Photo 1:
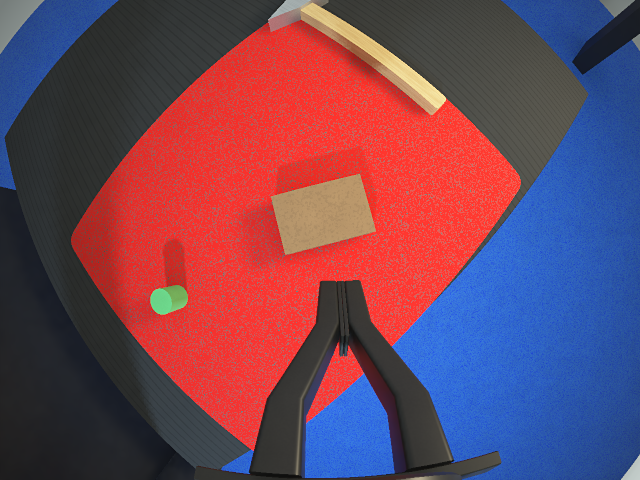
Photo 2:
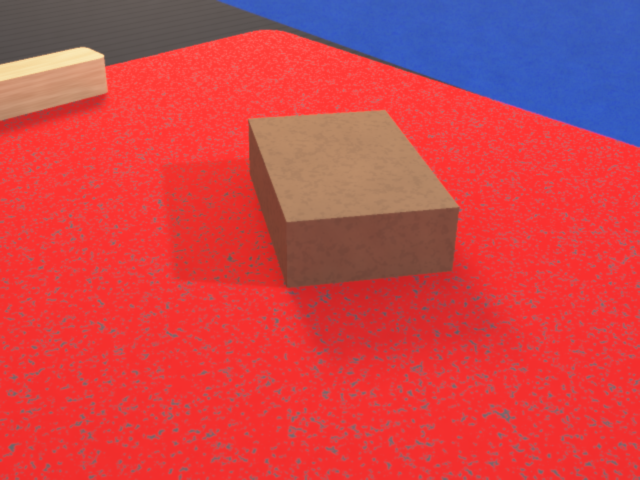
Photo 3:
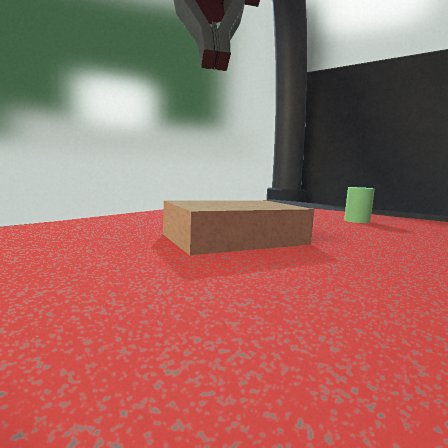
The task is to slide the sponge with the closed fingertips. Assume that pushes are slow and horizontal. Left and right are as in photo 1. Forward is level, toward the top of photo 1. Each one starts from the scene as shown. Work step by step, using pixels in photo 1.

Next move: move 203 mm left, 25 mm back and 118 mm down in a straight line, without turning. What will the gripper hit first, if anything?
Path of the gripper's tip: (340, 292) to (149, 294)
Height above the table: 142 mm to 24 mm
After 197 mm, a finger hits the cylinder at (164, 300).
Answer: The cylinder

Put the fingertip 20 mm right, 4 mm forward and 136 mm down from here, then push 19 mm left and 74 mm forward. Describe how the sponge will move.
Center of mass: (323, 215)
Path: (350, 270) to (332, 200)
Looking along the push, its line passes 14 mm right of the center of mass.
Pushing on the right turns it counterclockwise.
Answer: It slides, and turns counterclockwise by about 25° (seen from above).
